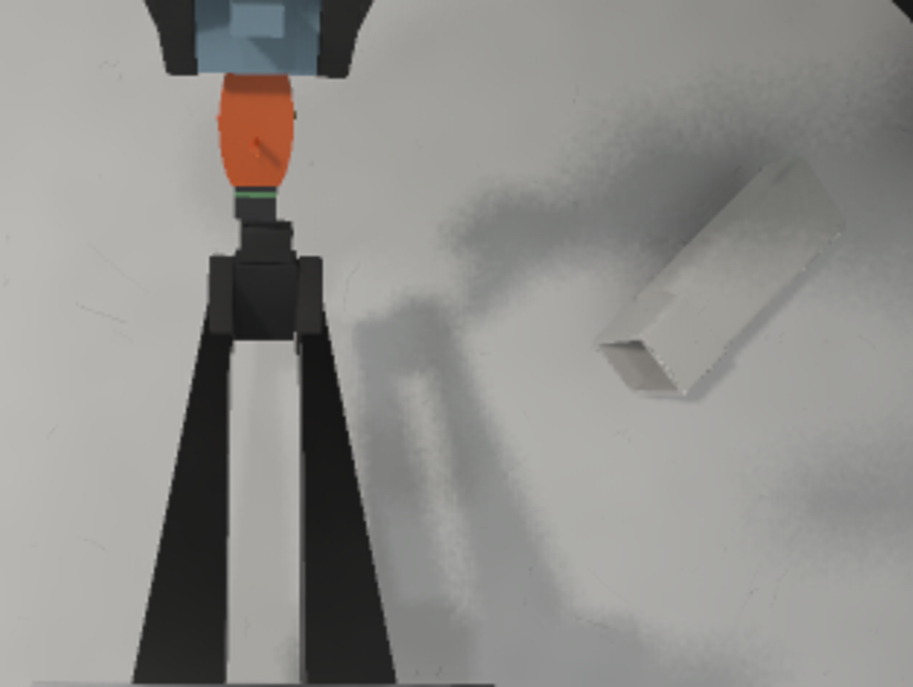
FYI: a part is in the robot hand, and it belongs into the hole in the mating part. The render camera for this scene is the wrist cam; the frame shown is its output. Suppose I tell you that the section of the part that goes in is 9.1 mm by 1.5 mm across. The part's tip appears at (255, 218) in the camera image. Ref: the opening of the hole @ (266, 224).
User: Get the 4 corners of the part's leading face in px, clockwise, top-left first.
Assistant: (235, 217), (274, 217), (274, 220), (235, 219)
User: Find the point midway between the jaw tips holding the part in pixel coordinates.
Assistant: (257, 46)
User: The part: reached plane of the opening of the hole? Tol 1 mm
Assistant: no
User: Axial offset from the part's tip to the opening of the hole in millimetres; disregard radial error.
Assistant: 12 mm
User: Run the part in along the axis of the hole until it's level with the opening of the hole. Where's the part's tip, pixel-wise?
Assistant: (254, 270)
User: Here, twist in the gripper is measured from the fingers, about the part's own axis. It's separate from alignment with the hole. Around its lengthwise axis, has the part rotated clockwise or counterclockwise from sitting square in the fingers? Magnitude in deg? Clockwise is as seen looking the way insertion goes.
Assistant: Hard to tell from this view: probably between 12° clockwise and 21° counterclockwise. A closer look or another angle would help.
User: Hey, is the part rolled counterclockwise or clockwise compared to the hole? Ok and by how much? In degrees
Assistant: Can't tell exactly from this view: probably between 7° clockwise and 26° counterclockwise. I'd look again from closer, or from another side.
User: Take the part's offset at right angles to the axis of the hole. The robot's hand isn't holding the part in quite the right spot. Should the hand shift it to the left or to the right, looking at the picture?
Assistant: It should shift it to the right.
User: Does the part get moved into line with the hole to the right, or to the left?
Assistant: right
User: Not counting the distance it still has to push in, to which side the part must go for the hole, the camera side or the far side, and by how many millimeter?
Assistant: To the far side, 23 mm.
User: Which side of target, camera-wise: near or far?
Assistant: Near.
